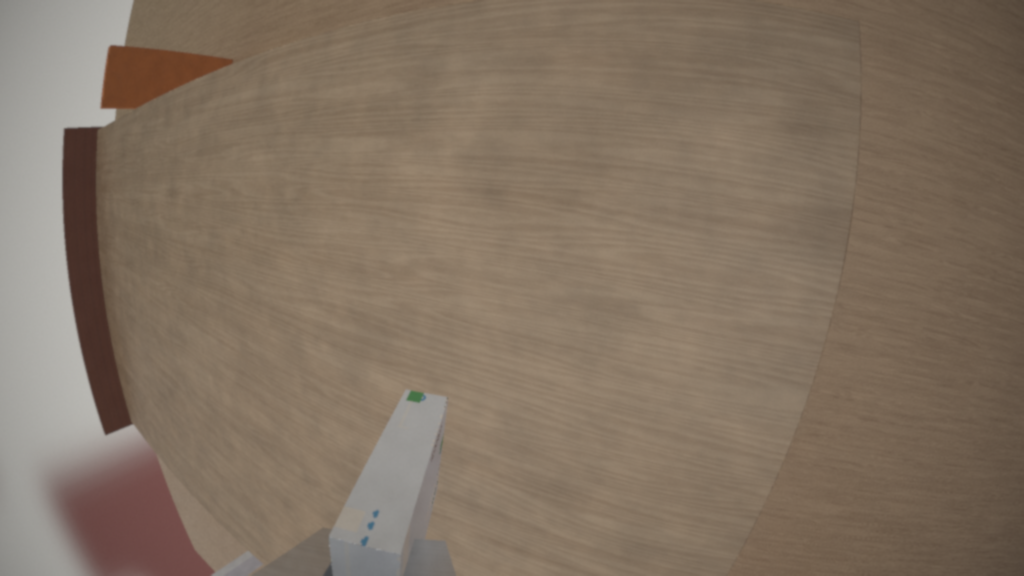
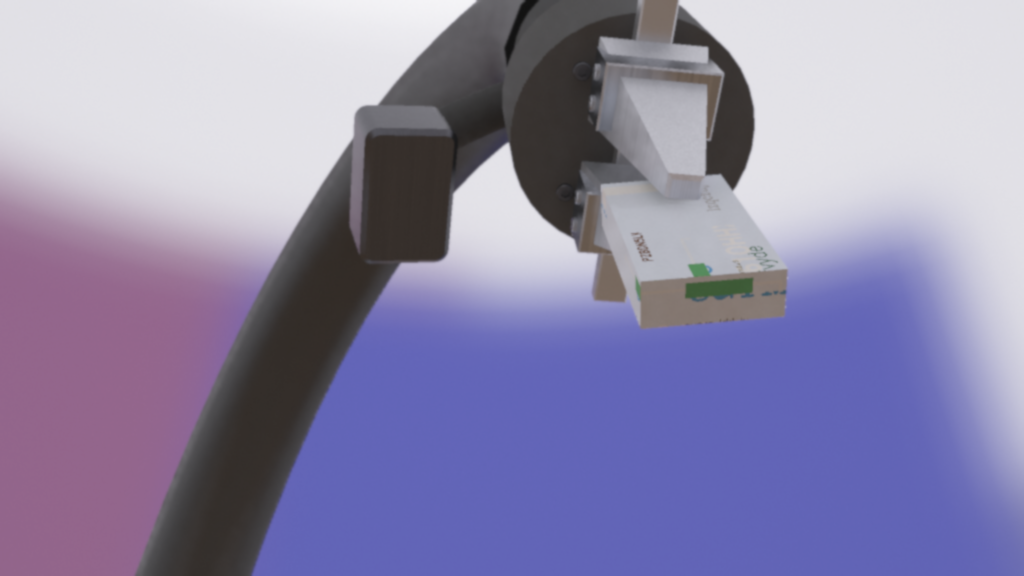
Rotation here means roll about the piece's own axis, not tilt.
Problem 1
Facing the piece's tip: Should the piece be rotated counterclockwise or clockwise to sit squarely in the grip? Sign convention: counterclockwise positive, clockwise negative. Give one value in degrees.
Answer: -10
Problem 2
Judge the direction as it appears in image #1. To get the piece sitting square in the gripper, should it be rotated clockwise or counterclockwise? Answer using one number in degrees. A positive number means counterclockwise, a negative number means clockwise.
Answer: 10
